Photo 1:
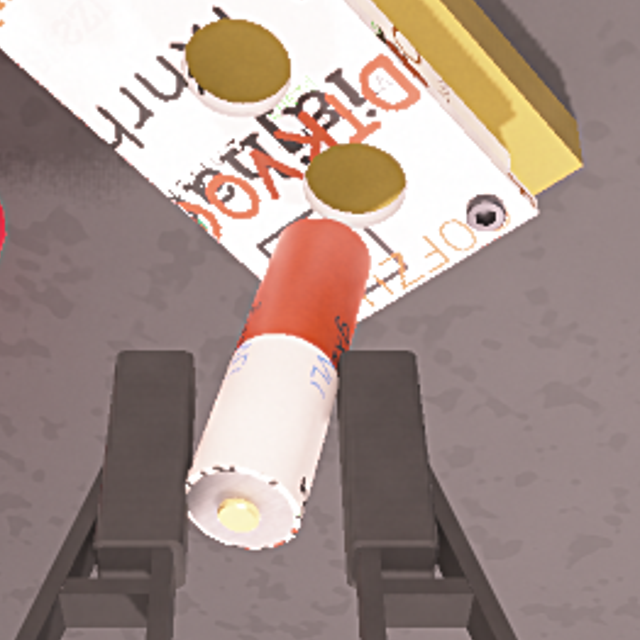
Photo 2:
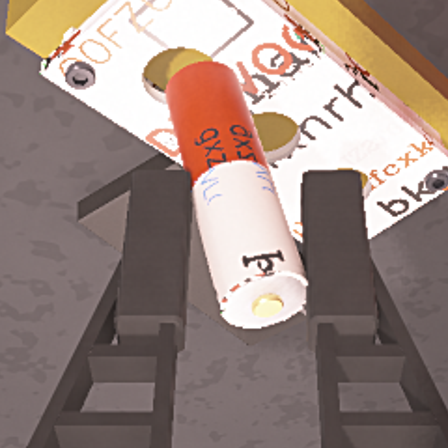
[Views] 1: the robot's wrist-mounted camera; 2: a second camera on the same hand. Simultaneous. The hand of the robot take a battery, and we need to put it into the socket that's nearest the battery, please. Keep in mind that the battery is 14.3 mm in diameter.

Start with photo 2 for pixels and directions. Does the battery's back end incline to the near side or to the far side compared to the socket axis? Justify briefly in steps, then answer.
If it were straight, the battery would be seen about 41° from end-on
It's seen about 43° from end-on
Its back end leans 43 - 41 = 2° to the far side, so its tip points to the near side
So: Far side

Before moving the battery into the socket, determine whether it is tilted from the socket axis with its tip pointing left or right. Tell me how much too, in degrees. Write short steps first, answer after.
Tip at [202, 89]
50 mm back along its center line: [266, 302]
If it were straight, that would be at [225, 303]
The difference has a component of 41.1 px right
At about 6.54 px/mm, that's 41.1 / 6.54 = 6.3 mm
Its back end leans asin(6.3 / 50) = 7° that way, so its tip points left
So: 7° left

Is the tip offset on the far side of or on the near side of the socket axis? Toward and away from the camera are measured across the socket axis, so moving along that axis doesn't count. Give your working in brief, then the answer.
Photo 2: tip at [202, 89], socket at [180, 77]
Photo 1: tip at [323, 256], socket at [355, 186]
Let g be the gap along the axis, d the offset away from photo 2's camera, and s the offset to the right in photo 2
s ≈ 3.9 mm
In photo 2 it looks 2.4 mm out along the axis: 0.64 g + 0.77 d - 0.01 s = 2.4
In photo 1 it looks 10.4 mm out along the axis: 0.58 g - 0.81 d + 0.04 s = 10.4
Solving: g = 10.2 mm, d = -5.3 mm
So: Near side

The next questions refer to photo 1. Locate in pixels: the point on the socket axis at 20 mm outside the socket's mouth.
[347, 272]

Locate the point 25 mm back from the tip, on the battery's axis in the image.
[286, 369]

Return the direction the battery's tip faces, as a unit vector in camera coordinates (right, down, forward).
[0.23, -0.67, 0.71]

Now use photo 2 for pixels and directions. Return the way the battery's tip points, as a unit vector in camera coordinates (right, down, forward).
[-0.23, -0.73, 0.65]

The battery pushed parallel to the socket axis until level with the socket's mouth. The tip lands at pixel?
[198, 55]

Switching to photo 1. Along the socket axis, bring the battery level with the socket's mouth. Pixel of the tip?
[328, 214]
